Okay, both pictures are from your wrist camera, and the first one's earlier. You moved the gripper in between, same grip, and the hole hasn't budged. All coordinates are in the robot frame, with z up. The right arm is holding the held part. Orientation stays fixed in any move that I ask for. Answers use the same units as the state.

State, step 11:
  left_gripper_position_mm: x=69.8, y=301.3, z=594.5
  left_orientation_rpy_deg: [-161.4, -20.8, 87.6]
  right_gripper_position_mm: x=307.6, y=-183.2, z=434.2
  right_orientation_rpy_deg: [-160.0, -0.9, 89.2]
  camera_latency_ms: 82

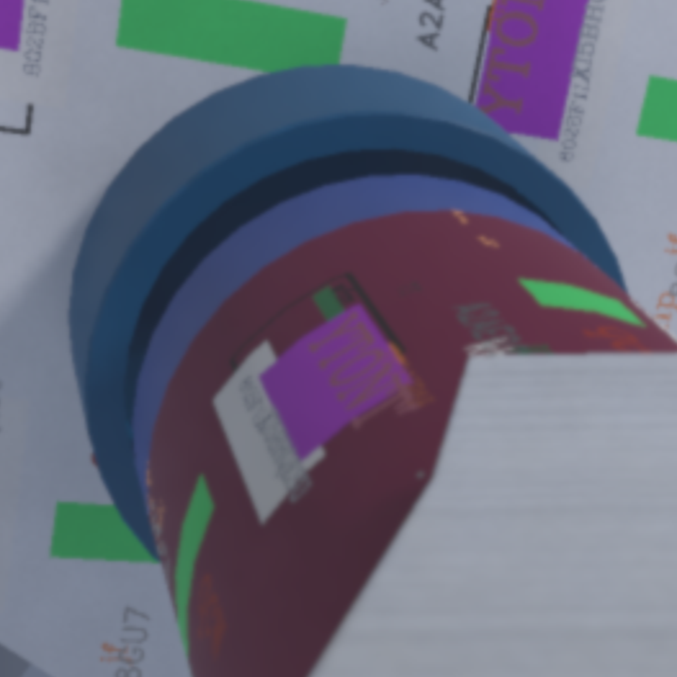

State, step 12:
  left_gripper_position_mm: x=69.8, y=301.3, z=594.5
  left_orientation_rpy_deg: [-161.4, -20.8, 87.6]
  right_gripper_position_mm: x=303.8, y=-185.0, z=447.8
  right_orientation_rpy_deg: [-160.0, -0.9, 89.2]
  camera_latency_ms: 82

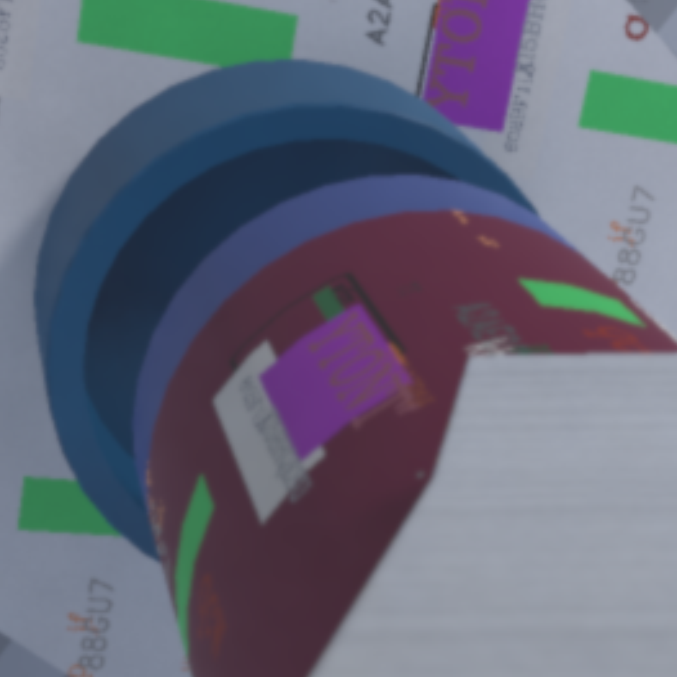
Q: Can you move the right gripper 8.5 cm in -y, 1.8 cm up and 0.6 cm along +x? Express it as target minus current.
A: x=6.0, y=-85.0, z=18.0

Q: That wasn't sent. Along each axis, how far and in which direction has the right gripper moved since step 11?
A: x=-3.8, y=-1.8, z=13.6

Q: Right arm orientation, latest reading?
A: [-160.0, -0.9, 89.2]

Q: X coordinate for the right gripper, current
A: 303.8
